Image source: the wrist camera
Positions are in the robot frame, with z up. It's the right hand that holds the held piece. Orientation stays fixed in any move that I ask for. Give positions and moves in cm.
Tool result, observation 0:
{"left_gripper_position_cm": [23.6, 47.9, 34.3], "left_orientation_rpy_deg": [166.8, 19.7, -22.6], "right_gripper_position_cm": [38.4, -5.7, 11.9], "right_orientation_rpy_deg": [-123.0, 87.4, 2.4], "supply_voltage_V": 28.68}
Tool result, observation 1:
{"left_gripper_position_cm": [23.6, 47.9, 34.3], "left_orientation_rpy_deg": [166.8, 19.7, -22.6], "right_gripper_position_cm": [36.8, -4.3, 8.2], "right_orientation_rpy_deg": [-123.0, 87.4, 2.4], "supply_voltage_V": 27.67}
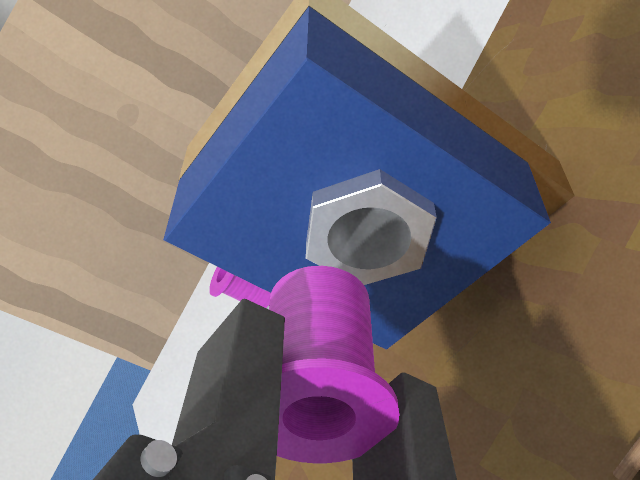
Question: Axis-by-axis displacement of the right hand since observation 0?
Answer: [-1.6, 1.4, -3.7]

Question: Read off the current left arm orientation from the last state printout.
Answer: [166.8, 19.7, -22.6]

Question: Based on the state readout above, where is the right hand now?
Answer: [36.8, -4.3, 8.2]

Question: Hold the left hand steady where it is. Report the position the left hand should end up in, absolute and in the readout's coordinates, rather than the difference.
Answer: [23.6, 47.9, 34.3]
